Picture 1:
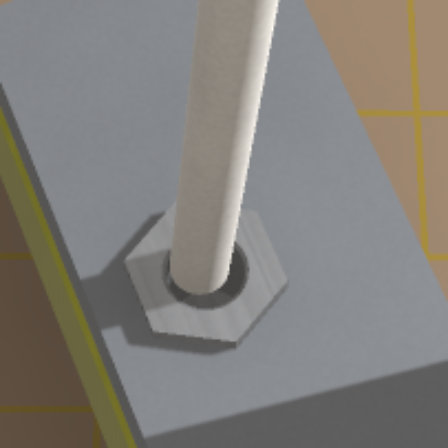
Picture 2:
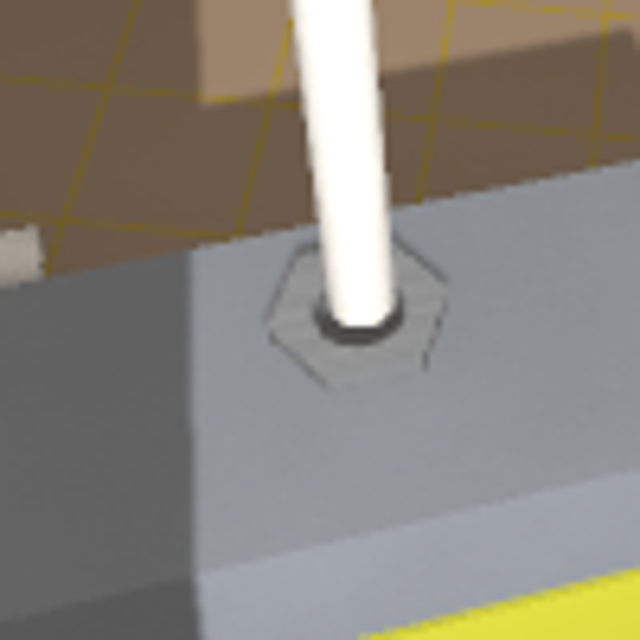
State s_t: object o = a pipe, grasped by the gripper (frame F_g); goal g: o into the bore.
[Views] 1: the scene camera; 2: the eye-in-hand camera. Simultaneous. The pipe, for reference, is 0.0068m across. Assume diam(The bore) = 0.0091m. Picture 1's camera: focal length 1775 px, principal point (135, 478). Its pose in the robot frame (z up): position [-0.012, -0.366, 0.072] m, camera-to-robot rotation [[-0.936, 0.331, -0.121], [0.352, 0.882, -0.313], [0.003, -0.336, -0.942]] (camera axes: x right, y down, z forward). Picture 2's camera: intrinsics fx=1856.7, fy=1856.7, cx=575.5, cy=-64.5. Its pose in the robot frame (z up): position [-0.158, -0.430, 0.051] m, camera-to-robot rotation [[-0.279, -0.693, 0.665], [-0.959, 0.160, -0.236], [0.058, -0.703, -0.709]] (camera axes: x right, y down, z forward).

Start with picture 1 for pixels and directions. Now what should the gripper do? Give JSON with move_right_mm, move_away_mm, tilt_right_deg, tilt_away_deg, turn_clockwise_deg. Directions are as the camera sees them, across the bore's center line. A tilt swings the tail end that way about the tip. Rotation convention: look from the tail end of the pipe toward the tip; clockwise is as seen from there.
{"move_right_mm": 0.7, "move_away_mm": -0.3, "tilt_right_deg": -5, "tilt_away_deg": 0, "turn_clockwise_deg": 0}
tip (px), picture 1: (199, 267)
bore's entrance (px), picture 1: (205, 270)
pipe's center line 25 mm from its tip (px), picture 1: (214, 161)
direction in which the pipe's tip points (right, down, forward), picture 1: [-0.03, 0.31, 0.95]
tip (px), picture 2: (362, 299)
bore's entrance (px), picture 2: (358, 307)
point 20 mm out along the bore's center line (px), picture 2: (350, 177)
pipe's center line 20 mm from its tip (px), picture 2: (350, 184)
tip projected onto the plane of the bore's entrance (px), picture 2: (362, 302)
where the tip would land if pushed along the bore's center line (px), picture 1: (199, 268)
